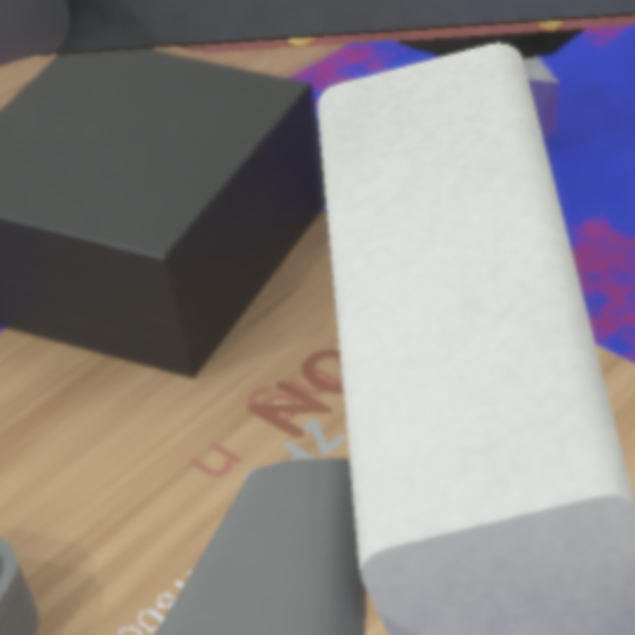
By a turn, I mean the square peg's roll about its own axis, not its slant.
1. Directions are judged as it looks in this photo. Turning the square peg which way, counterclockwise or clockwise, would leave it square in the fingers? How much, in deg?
Clockwise, 10°
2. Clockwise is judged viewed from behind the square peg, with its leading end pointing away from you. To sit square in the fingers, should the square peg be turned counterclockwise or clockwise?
Clockwise
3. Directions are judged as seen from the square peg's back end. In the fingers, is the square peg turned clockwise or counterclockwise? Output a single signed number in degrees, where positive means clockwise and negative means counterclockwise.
-10
